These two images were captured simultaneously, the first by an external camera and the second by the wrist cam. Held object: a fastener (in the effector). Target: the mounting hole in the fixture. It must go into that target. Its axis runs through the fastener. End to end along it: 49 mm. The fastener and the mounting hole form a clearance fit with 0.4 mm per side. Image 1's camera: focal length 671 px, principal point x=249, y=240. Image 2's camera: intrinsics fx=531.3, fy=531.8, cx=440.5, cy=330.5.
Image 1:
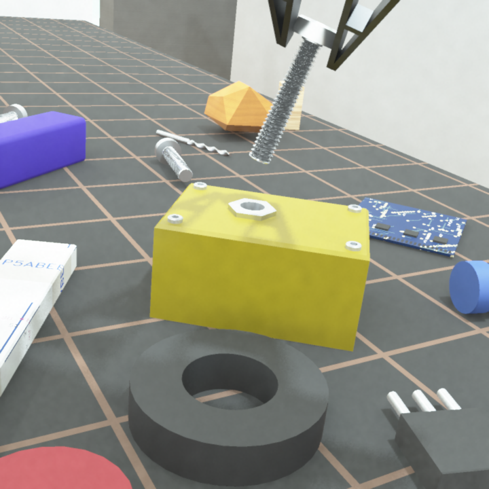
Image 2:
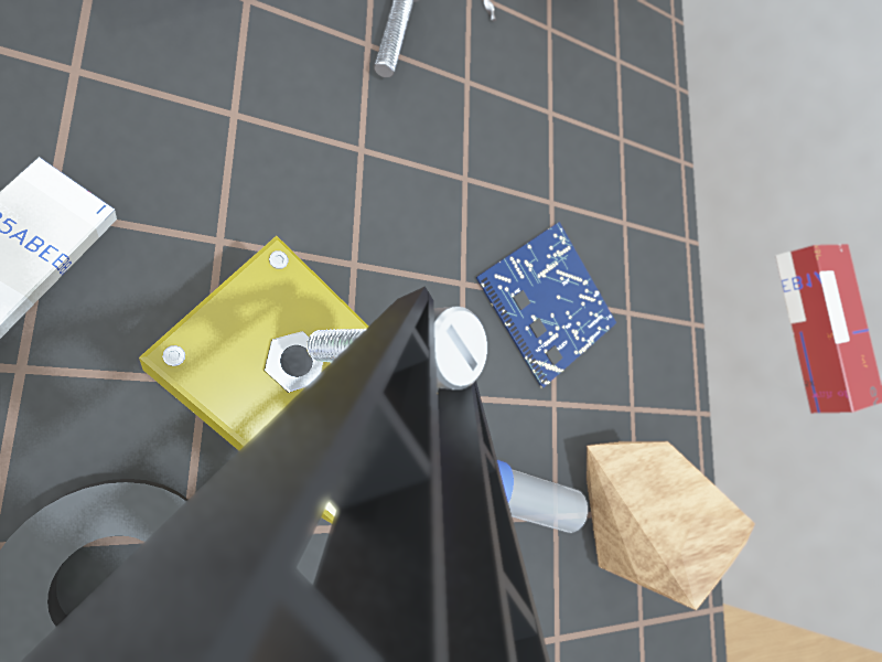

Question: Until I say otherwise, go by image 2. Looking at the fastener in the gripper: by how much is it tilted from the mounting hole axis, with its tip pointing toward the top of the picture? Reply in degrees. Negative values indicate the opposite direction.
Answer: 6.7
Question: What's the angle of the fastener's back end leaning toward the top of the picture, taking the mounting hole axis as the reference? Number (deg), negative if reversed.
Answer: -6.7
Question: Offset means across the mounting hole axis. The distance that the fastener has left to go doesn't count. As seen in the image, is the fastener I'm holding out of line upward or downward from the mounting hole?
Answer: upward
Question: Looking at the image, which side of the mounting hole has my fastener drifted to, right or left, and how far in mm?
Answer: Right, 2 mm
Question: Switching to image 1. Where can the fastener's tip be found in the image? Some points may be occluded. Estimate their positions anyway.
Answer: x=258, y=159
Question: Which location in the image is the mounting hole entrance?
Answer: x=252, y=206
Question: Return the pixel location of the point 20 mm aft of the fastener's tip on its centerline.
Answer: x=283, y=106
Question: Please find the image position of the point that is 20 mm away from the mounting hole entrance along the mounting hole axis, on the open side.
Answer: x=258, y=151
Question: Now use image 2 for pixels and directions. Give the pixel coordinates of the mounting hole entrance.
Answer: x=296, y=360
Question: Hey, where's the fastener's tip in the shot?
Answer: x=319, y=345
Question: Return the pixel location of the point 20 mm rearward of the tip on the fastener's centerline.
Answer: x=367, y=346
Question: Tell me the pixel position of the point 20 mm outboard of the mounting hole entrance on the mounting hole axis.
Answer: x=315, y=351
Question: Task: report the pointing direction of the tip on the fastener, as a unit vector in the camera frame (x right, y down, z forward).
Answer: [-0.69, 0.01, 0.72]
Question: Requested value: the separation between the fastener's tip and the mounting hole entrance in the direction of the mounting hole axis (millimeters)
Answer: 16
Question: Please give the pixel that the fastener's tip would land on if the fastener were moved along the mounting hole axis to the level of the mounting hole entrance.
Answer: x=304, y=353
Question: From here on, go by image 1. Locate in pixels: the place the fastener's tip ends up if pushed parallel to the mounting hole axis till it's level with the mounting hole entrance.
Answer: x=254, y=203
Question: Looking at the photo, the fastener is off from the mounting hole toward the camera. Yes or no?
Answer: No
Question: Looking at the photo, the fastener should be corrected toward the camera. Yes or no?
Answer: Yes
